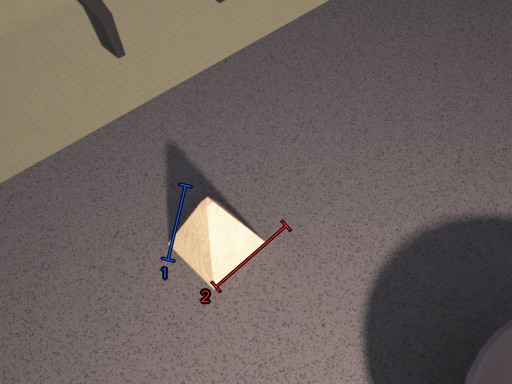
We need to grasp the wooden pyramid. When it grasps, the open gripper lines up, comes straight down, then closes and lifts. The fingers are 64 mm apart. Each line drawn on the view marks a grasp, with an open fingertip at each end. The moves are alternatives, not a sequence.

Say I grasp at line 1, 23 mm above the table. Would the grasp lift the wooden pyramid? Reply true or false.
false

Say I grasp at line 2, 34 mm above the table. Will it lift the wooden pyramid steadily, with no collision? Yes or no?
No

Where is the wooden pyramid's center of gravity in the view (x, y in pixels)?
(214, 232)
